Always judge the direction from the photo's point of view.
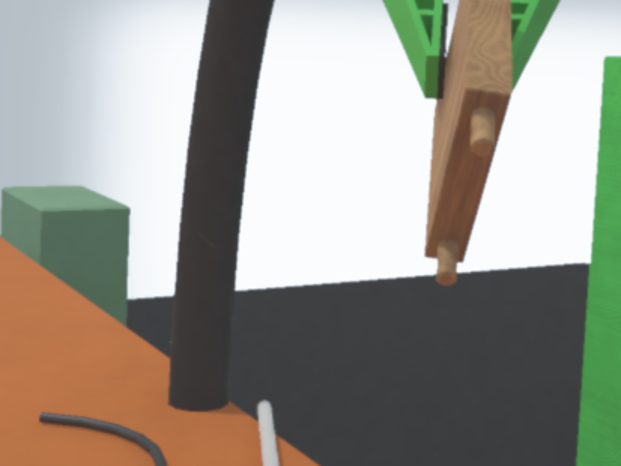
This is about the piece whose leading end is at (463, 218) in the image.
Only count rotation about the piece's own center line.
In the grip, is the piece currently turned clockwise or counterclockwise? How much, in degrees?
Clockwise, 8 deg
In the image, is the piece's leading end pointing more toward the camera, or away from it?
Toward
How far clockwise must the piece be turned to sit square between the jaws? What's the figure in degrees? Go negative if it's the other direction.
-8
